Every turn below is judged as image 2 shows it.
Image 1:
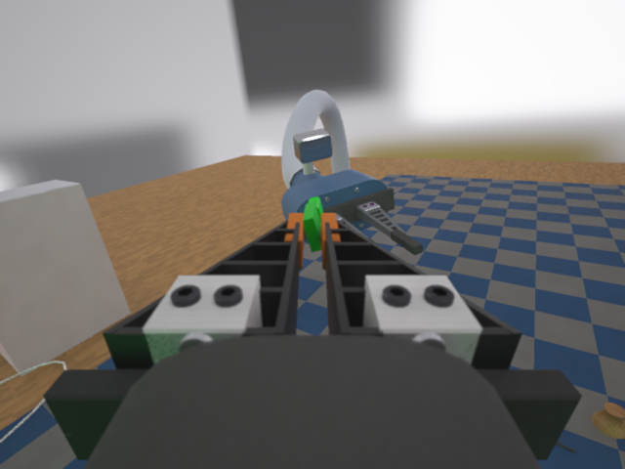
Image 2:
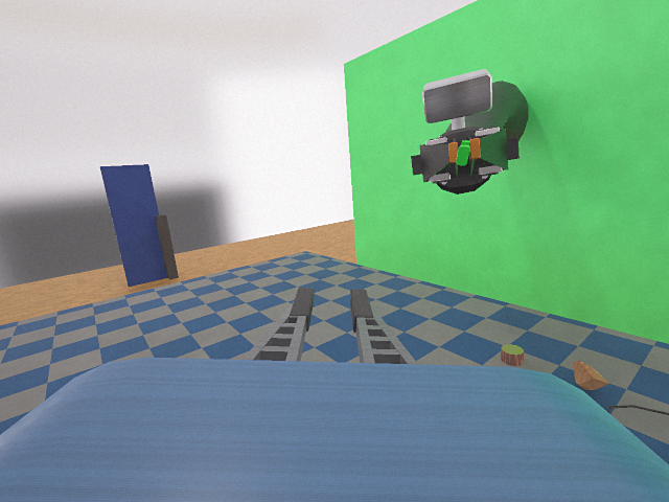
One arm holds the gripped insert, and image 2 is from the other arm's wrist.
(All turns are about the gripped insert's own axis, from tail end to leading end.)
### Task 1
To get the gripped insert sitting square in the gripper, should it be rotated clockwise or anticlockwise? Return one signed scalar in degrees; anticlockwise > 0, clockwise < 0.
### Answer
16

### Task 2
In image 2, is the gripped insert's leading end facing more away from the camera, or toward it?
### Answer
toward

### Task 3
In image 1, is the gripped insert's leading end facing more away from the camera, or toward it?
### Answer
away

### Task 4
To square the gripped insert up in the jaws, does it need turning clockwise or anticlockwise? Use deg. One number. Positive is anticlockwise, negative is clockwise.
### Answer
16
